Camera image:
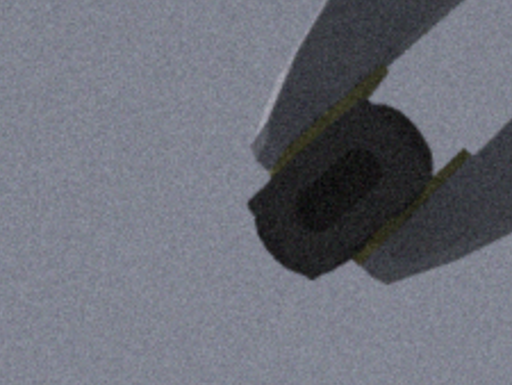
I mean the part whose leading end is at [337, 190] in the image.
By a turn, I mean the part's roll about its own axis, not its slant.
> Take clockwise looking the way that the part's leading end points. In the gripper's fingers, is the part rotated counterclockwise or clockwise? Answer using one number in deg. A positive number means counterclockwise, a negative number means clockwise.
4
